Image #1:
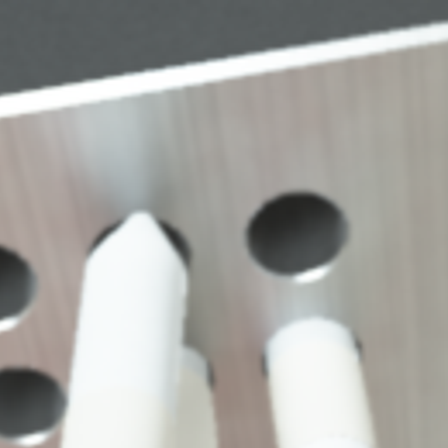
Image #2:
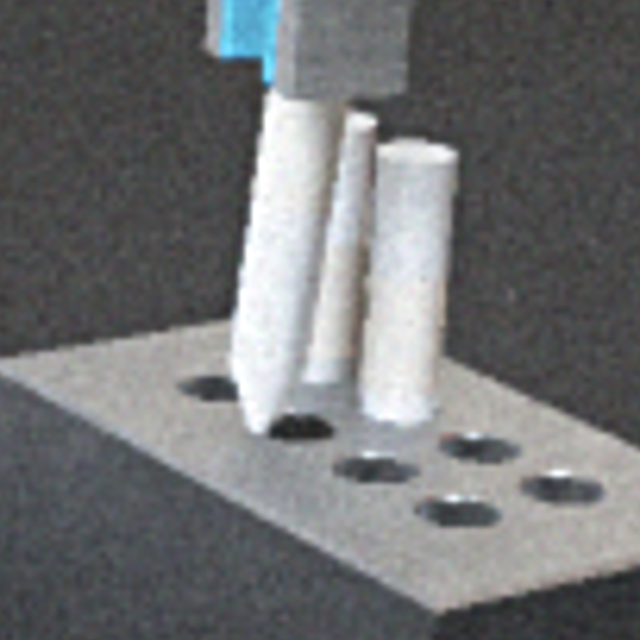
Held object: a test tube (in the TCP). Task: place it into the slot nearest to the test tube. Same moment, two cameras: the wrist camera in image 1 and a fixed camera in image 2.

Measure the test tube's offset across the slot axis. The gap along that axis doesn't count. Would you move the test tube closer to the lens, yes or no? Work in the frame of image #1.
No
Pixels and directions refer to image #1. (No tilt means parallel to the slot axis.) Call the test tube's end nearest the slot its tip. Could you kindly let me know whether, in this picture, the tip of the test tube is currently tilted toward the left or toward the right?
The tip is tilted toward the right.
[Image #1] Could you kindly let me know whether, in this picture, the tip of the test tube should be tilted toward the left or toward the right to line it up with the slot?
The tip should be tilted toward the left.
